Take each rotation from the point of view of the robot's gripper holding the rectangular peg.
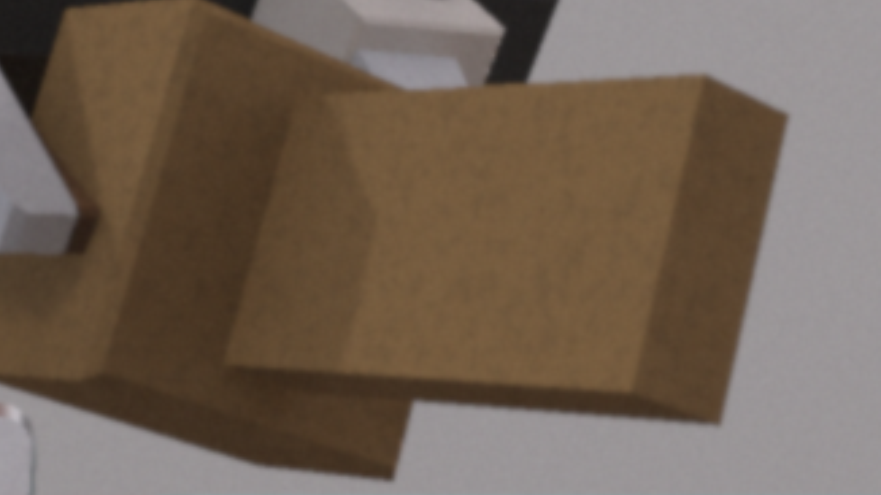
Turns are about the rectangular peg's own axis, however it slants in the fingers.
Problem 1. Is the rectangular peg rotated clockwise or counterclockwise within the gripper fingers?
Counterclockwise

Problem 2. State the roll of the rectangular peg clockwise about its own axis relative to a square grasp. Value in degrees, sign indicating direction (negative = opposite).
-16
